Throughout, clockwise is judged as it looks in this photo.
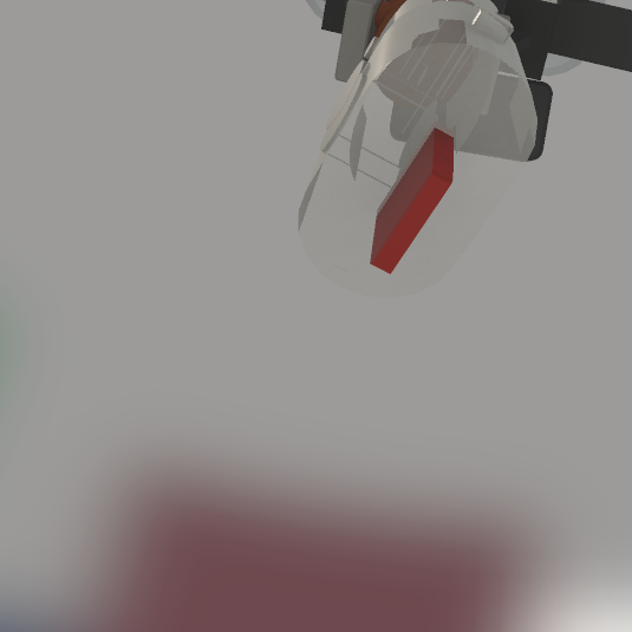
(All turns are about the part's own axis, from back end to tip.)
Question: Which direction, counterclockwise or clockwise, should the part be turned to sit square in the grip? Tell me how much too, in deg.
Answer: Counterclockwise, 19°
